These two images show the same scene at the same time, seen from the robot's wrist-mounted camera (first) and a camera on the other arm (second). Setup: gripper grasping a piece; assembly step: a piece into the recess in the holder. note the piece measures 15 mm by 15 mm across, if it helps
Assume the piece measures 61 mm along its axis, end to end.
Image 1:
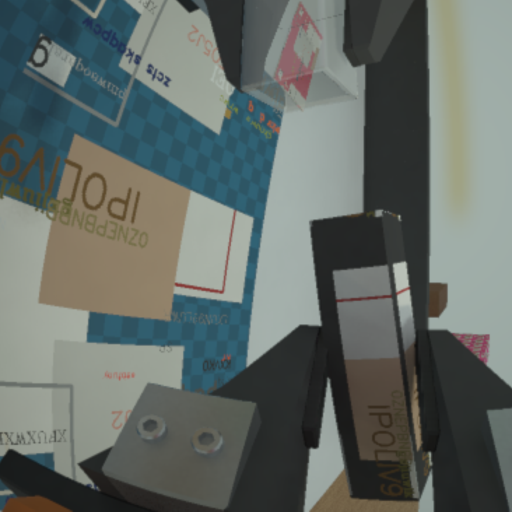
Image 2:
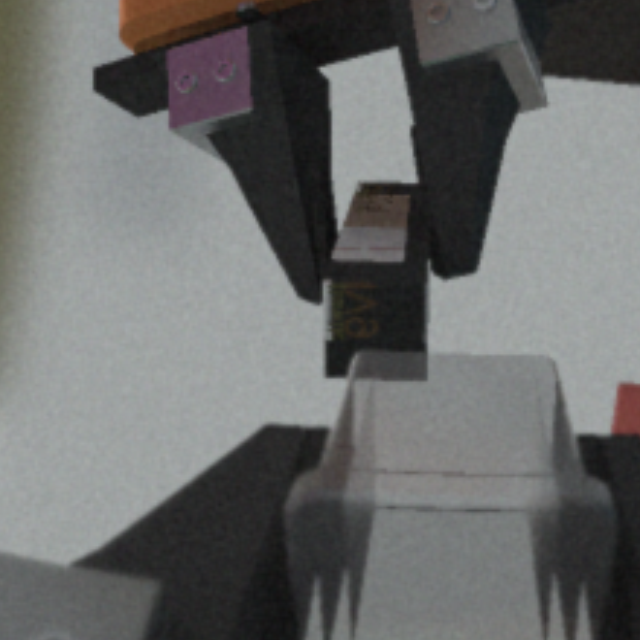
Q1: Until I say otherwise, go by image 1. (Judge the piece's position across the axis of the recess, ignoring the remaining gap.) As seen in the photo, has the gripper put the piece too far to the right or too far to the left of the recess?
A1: It has put it too far to the right.

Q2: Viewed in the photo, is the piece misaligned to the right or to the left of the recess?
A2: Right

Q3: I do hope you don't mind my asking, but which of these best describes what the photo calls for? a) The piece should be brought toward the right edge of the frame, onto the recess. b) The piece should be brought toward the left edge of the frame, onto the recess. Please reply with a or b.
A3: b

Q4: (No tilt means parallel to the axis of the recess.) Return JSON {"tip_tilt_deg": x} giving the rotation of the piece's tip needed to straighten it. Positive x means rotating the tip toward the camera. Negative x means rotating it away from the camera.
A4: {"tip_tilt_deg": 3}

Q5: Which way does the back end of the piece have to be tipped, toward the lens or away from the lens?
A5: Away from the lens

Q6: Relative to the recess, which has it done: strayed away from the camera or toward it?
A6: toward

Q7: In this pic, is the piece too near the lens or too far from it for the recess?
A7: Too near
